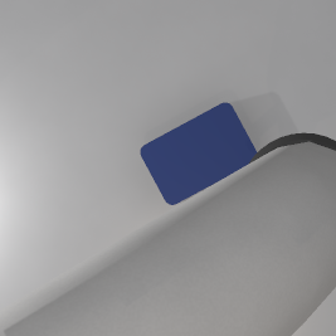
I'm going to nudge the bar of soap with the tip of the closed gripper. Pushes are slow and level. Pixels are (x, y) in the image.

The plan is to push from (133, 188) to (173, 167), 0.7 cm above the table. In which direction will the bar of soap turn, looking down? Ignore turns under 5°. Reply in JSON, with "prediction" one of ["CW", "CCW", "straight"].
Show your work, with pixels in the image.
In the image, it goes mostly right.
The center of mass is at (199, 153).
The push's line passes through the center of mass.
Pushing right, through the center of mass, slides it with almost no turn.
Answer: {"prediction": "straight"}
